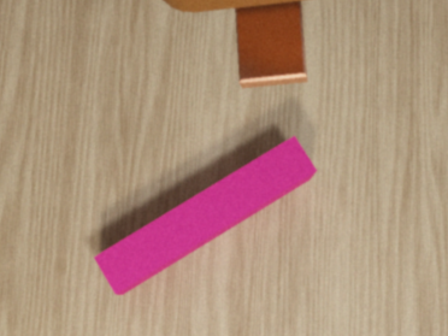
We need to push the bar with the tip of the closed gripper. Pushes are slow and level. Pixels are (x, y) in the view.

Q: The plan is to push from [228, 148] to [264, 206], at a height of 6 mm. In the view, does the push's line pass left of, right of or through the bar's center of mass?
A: Right of it

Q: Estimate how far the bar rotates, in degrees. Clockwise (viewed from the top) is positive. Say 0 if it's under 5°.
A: 27
